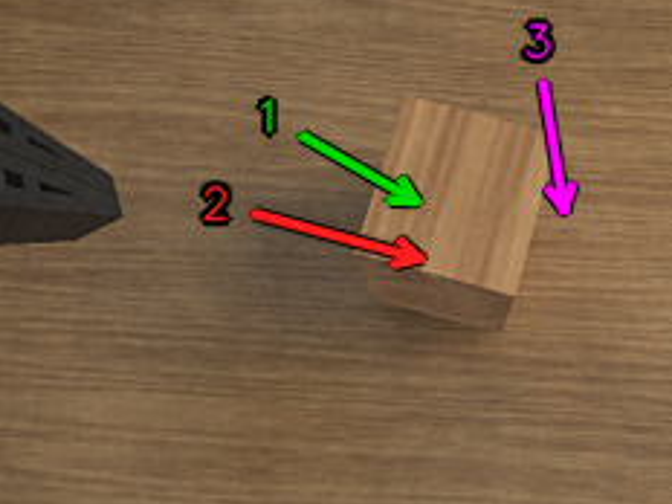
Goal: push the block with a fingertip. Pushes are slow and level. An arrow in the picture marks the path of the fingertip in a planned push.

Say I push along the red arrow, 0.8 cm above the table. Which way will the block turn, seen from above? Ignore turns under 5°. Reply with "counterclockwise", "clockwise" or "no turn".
counterclockwise
